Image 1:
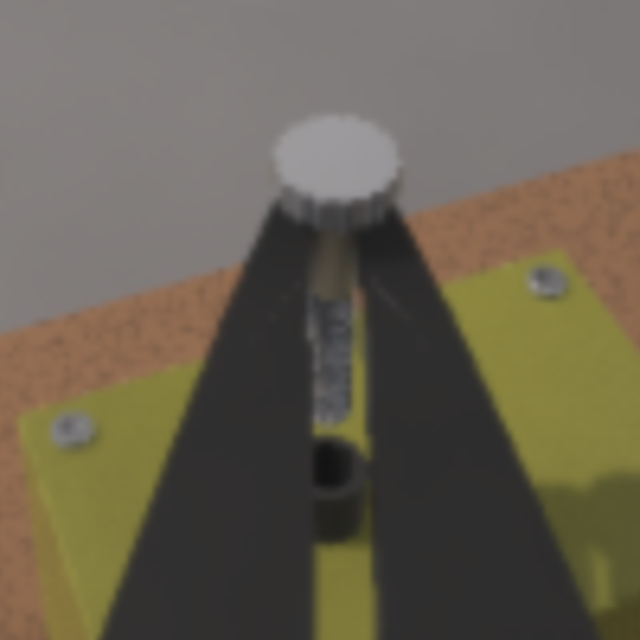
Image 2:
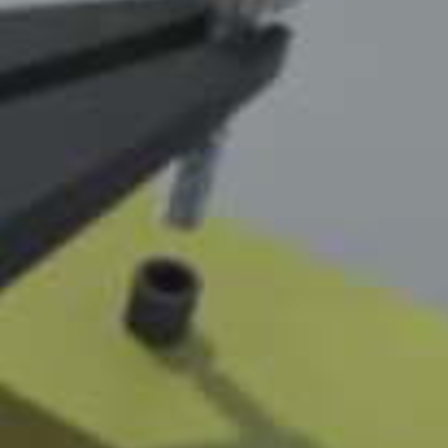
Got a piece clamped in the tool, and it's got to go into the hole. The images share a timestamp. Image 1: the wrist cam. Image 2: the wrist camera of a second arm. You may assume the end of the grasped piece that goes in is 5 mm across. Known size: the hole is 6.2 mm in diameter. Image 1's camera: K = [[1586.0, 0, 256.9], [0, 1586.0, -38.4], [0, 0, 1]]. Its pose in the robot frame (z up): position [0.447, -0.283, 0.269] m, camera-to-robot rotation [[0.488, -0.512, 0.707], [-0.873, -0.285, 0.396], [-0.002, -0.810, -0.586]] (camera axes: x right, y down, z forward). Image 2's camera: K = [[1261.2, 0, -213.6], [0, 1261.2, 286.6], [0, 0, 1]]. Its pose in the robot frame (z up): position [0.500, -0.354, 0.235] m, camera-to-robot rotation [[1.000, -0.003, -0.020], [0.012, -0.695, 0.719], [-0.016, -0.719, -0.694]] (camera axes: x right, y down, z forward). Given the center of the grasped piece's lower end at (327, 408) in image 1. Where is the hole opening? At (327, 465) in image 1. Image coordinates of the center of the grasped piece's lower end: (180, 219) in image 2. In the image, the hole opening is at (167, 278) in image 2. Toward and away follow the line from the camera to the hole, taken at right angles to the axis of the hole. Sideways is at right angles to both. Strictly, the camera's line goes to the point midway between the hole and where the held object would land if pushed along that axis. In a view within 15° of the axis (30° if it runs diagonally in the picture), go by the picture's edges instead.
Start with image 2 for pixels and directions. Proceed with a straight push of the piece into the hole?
Yes. It's lined up and straight, so push it straight in.
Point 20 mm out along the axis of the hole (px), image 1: (332, 344)
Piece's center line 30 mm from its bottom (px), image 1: (335, 205)
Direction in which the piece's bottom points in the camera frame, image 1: [0.00, 0.81, 0.59]
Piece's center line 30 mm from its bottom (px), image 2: (237, 6)
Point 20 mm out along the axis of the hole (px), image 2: (200, 155)
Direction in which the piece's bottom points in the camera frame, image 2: [0.02, 0.72, 0.69]
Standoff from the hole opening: 10 mm
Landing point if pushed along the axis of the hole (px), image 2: (165, 278)
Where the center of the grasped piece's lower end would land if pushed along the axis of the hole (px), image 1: (325, 466)
